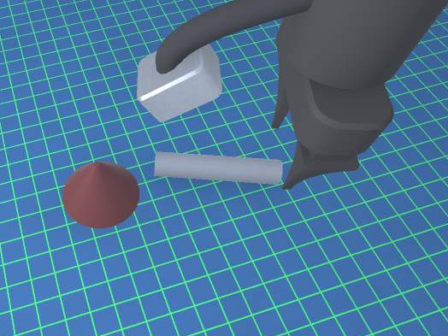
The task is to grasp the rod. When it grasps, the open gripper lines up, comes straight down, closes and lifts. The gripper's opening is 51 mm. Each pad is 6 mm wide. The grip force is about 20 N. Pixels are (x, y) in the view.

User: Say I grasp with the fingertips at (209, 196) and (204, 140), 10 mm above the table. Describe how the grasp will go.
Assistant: It's held firmly, and lifts cleanly.
